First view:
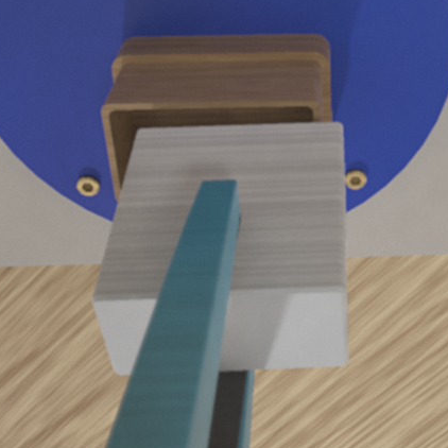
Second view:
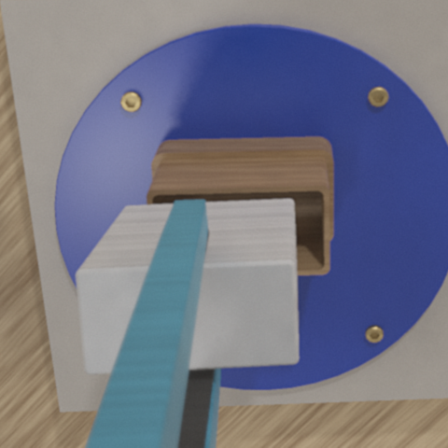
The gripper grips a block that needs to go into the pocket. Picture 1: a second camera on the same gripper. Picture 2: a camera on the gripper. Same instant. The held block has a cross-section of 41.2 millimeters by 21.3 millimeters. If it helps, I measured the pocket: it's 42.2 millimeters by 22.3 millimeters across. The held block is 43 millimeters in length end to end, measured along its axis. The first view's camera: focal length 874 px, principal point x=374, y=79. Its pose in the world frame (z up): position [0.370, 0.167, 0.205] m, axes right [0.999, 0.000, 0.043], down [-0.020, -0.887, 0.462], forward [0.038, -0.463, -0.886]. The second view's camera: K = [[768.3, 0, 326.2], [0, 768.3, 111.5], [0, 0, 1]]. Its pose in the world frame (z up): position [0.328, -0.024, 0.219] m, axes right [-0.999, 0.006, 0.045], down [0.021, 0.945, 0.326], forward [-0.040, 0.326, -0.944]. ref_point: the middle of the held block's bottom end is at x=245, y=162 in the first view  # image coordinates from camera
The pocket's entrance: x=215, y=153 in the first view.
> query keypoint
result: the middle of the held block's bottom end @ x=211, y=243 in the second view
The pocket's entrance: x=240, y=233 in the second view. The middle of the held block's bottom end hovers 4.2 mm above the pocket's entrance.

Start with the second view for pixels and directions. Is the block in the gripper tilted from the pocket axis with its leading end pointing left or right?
Right
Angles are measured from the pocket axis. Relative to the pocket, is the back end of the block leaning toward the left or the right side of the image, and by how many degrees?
Toward the left side, 2 degrees
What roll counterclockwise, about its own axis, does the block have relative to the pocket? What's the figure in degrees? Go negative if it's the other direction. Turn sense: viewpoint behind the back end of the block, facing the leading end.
1
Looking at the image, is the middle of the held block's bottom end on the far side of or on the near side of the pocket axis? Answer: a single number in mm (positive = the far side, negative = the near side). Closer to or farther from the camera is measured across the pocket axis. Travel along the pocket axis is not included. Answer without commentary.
1.6
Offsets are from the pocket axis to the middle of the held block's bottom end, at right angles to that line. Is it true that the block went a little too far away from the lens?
Yes
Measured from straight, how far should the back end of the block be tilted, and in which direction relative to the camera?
9°, away from the camera
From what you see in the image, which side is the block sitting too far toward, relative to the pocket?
The left
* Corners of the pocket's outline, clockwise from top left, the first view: x=107, y=110, x=313, y=105, x=316, y=194, x=122, y=199
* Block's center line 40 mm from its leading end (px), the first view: x=226, y=320
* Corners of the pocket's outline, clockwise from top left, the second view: x=151, y=194, x=324, y=190, x=324, y=270, x=158, y=274
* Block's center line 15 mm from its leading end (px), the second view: x=205, y=265
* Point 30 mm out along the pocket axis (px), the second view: x=231, y=300
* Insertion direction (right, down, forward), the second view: [-0.04, -0.33, 0.94]
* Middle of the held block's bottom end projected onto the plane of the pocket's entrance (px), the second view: x=213, y=235
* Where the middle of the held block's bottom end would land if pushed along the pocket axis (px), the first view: x=246, y=151
